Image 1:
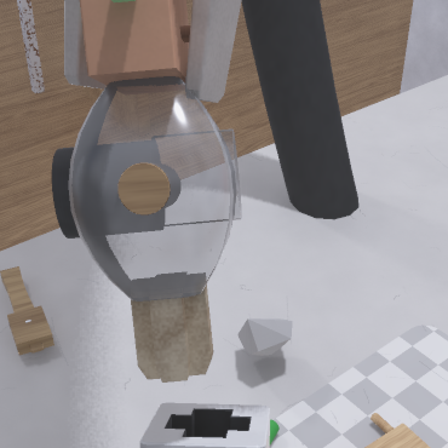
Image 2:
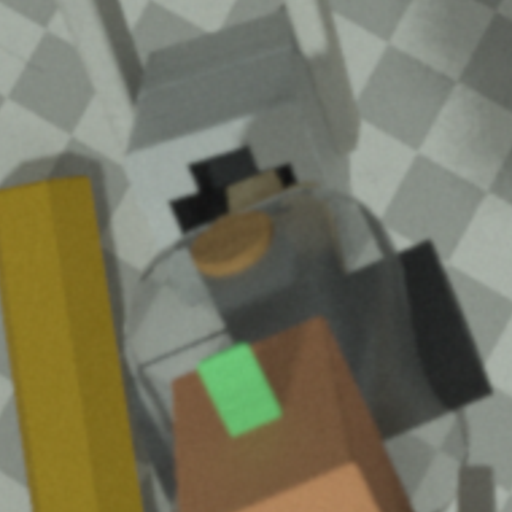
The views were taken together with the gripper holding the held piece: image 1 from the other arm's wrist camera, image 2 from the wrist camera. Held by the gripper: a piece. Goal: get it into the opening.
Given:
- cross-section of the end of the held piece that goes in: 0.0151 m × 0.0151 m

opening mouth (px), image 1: (209, 422)
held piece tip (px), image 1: (177, 373)
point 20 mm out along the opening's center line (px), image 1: (209, 330)
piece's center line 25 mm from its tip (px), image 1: (165, 254)
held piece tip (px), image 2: (270, 214)
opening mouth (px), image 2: (239, 208)
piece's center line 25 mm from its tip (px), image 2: (289, 315)
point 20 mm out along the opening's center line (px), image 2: (233, 286)
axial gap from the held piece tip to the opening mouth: 11.6 mm
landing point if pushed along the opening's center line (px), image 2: (273, 172)
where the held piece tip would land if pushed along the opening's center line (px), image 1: (177, 427)
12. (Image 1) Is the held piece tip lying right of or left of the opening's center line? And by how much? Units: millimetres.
6.6 mm left
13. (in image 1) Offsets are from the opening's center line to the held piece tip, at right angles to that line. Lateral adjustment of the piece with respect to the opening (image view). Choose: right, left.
Right
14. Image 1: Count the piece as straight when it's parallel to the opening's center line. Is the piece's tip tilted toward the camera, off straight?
Yes.
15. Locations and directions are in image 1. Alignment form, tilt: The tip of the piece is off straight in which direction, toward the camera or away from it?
The tip is off straight by 2° toward the camera.
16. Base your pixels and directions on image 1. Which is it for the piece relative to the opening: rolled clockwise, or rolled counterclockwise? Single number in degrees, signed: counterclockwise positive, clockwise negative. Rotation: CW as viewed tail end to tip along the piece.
3
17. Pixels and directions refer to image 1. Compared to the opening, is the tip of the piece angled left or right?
Right.
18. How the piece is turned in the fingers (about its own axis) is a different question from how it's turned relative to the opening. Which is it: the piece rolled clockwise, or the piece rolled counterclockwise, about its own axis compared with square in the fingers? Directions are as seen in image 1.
counterclockwise
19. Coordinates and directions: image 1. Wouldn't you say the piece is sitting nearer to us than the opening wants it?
Yes
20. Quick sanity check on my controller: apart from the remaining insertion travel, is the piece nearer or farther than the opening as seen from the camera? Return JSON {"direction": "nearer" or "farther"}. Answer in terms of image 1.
{"direction": "nearer"}
